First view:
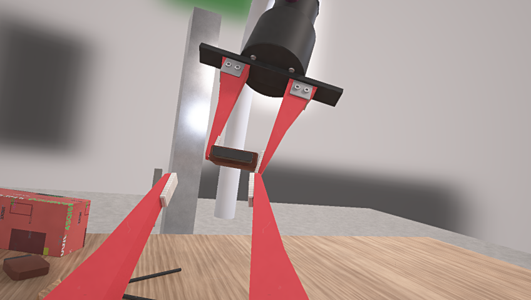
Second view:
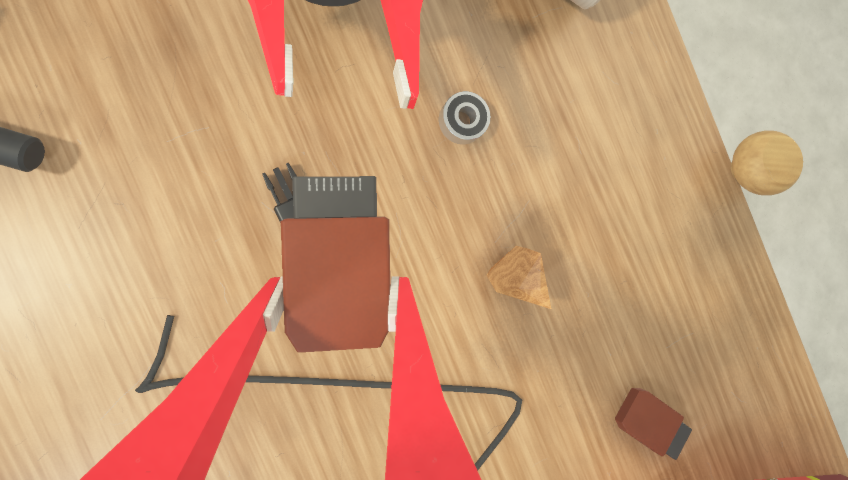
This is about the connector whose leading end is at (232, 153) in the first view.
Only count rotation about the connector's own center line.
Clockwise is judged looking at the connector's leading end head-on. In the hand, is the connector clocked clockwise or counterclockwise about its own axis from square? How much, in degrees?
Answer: counterclockwise, 9°
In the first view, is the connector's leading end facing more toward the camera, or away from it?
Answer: toward
